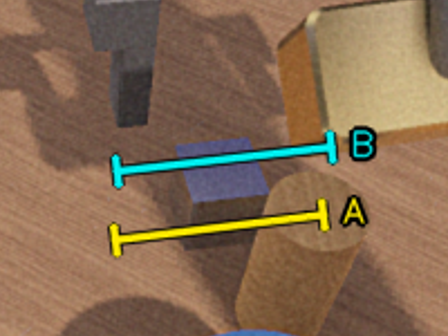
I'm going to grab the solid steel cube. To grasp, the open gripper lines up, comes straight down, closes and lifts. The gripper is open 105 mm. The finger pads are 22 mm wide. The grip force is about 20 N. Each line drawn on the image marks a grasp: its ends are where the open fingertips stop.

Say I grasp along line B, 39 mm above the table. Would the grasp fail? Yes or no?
Yes
